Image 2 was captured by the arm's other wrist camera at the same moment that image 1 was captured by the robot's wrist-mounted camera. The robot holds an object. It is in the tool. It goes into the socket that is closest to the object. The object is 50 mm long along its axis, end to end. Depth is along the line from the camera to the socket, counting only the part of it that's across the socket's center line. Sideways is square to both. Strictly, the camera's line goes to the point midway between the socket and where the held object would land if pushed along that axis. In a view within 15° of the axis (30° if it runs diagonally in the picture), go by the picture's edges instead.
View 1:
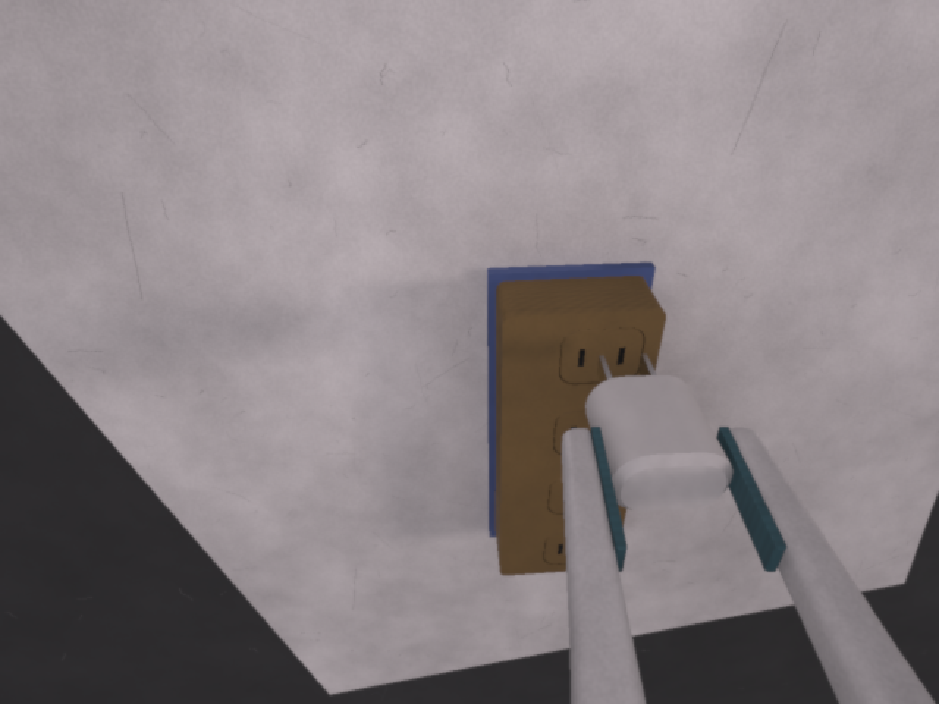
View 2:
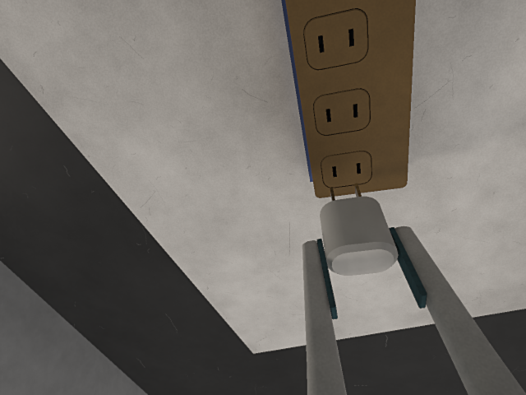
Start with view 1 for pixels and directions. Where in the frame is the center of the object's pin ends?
(621, 363)

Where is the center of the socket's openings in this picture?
(601, 357)

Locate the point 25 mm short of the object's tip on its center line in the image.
(643, 417)

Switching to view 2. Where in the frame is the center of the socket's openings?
(346, 170)

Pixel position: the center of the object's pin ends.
(343, 189)

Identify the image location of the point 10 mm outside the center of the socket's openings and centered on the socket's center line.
(348, 180)

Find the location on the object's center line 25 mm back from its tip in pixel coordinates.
(351, 221)

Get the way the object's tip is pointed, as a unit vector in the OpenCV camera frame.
[0.05, -0.61, 0.79]

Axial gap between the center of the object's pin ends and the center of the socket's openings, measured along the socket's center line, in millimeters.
10 mm

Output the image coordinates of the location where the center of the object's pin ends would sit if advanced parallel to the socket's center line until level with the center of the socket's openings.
(341, 178)

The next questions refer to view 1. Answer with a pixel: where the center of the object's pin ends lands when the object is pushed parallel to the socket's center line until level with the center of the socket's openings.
(612, 343)

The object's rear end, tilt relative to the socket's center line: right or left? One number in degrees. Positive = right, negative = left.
-1

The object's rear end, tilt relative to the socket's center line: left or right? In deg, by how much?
1° left

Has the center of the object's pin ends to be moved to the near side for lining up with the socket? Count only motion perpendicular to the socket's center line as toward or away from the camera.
no

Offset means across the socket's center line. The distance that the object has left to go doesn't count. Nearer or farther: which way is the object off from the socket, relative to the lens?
Nearer

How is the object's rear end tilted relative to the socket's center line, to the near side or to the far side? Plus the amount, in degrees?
2° to the near side

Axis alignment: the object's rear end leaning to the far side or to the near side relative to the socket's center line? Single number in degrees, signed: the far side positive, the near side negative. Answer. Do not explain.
-2

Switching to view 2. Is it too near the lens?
No

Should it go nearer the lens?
Yes
